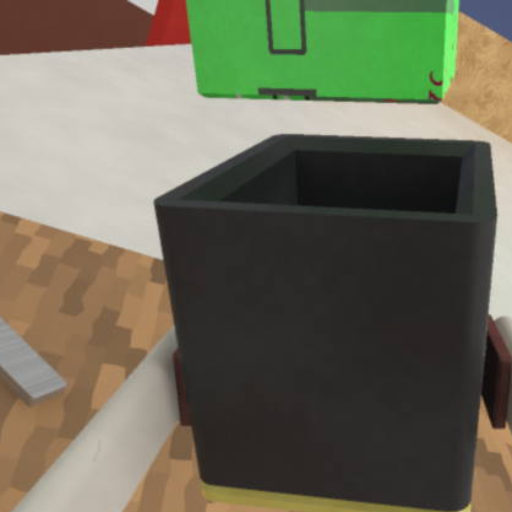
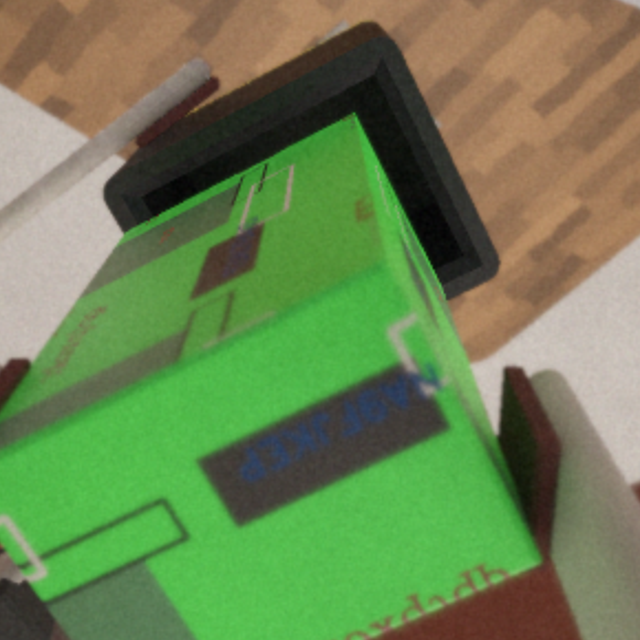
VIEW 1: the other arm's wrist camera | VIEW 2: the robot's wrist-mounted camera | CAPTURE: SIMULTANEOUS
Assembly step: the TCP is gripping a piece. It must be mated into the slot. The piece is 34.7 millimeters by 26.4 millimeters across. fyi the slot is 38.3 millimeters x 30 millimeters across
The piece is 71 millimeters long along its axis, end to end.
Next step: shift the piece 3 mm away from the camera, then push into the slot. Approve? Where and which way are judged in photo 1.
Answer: Yes. It's already straight, so go ahead.

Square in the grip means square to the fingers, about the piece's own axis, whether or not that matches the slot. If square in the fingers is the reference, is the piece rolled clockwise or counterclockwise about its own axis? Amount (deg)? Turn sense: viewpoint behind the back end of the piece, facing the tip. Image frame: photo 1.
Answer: 29° counterclockwise
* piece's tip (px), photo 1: (349, 86)
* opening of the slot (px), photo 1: (356, 165)
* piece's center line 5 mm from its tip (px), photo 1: (349, 44)
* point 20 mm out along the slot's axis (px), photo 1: (354, 11)
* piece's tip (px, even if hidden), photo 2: (284, 258)
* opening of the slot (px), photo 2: (304, 230)
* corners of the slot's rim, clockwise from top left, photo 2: (138, 199), (375, 75), (465, 259), (239, 370)
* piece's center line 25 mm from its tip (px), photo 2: (277, 317)
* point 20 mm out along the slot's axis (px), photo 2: (301, 268)
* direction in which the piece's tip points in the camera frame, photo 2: [-0.02, -0.34, 0.94]
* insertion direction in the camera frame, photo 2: [-0.02, -0.34, 0.94]
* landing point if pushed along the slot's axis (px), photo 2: (287, 237)
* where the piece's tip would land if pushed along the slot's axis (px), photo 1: (351, 169)

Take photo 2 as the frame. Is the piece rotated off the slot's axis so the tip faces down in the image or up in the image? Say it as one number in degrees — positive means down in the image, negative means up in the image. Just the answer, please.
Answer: 0
